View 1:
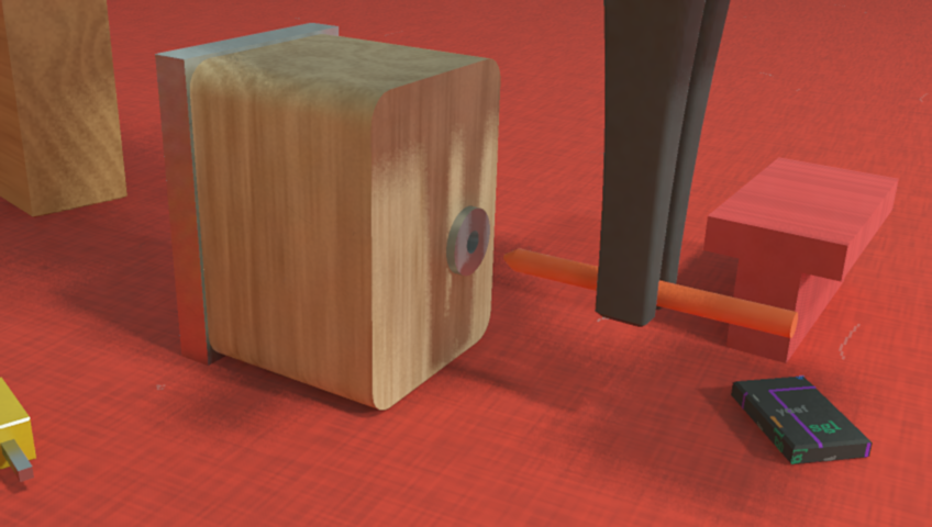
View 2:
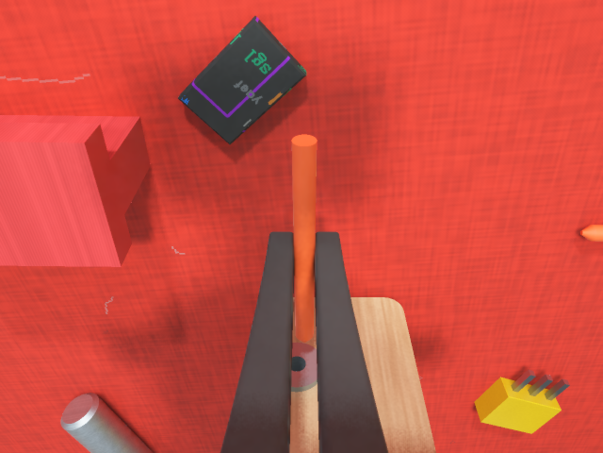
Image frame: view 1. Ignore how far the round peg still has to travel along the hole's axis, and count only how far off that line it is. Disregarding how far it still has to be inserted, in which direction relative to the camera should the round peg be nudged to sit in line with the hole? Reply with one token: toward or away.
away
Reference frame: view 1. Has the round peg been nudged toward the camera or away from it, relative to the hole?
Toward it
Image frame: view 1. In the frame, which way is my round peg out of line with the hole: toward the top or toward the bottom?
bottom
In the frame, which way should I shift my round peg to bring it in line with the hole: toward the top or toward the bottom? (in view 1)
top
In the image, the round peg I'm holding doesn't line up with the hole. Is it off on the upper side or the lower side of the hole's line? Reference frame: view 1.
lower
